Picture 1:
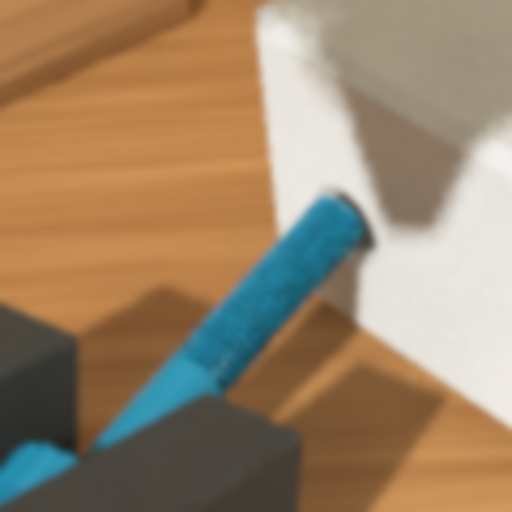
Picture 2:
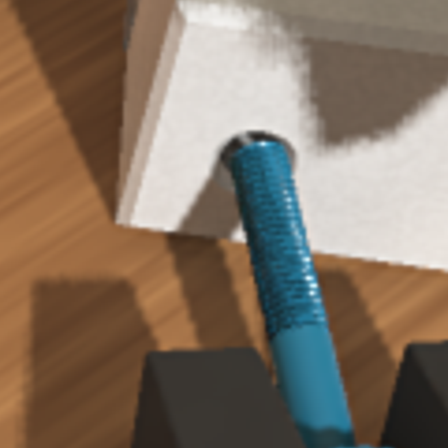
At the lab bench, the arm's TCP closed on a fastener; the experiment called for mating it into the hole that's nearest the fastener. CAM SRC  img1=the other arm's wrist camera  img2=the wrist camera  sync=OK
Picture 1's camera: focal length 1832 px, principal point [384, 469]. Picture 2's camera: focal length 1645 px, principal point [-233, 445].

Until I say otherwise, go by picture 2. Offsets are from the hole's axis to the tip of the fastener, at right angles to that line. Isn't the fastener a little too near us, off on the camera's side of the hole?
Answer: Yes
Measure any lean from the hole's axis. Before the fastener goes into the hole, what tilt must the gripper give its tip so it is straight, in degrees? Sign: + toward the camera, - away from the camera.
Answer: -12°
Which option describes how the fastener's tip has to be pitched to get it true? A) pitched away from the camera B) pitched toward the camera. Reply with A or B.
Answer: A
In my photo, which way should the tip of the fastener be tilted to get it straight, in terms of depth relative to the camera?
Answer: Away from the camera
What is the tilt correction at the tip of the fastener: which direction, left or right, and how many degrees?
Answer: Right, 10°
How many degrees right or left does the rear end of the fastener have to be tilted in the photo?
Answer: 10° left.
